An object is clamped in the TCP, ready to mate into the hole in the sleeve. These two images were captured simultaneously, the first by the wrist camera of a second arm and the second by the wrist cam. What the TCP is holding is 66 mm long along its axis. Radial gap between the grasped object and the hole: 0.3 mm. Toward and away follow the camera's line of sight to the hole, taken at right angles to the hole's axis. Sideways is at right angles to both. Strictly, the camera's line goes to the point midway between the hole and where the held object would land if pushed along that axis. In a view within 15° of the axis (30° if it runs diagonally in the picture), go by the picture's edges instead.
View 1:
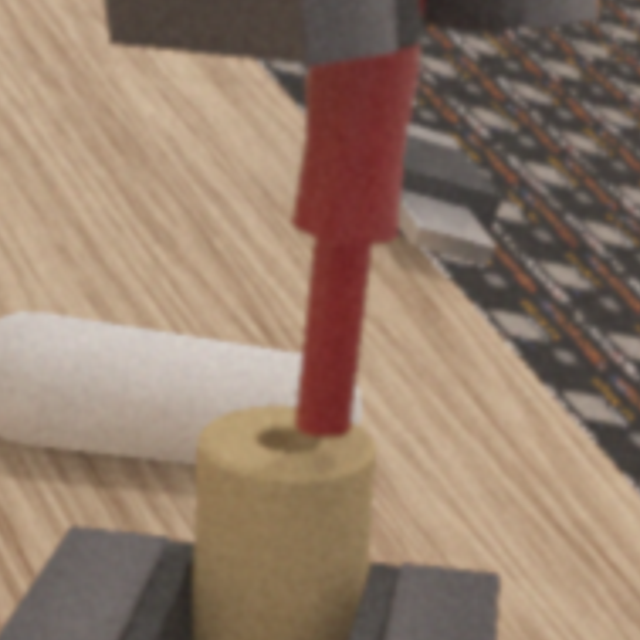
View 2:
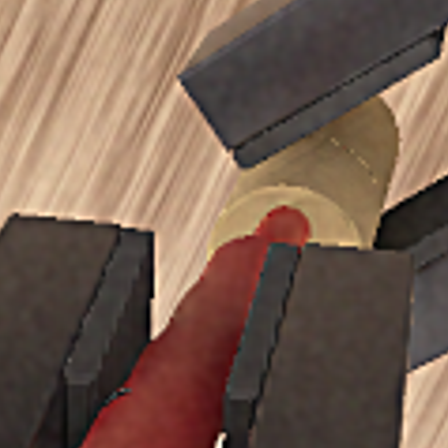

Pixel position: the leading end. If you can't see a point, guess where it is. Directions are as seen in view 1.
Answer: [322, 427]
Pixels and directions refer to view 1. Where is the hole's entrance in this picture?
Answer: [288, 438]
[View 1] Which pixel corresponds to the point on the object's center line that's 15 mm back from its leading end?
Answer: [345, 224]
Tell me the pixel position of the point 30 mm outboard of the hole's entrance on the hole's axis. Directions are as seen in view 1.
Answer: [308, 20]
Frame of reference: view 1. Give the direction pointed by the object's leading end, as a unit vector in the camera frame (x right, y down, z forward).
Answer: [-0.17, 0.89, 0.43]
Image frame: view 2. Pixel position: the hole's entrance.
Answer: [285, 261]
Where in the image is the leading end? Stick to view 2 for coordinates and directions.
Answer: [286, 229]
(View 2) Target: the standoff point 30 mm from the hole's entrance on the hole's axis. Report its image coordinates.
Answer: [231, 395]
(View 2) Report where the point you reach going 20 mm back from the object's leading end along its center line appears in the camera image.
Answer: [240, 303]
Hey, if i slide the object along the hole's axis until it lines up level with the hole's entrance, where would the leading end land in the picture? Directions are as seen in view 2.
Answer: [289, 222]
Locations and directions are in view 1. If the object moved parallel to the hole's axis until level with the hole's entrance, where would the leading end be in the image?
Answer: [320, 454]
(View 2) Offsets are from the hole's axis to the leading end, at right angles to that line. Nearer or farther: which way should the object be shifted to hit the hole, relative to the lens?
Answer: Farther
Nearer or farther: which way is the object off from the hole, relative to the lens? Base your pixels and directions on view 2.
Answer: Nearer
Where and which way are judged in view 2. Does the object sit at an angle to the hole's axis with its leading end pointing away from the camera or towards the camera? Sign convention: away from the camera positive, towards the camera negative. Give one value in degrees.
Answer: 1
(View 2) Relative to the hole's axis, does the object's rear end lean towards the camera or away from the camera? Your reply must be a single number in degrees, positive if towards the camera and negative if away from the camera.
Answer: 1
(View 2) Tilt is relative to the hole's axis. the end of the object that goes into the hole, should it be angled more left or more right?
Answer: left
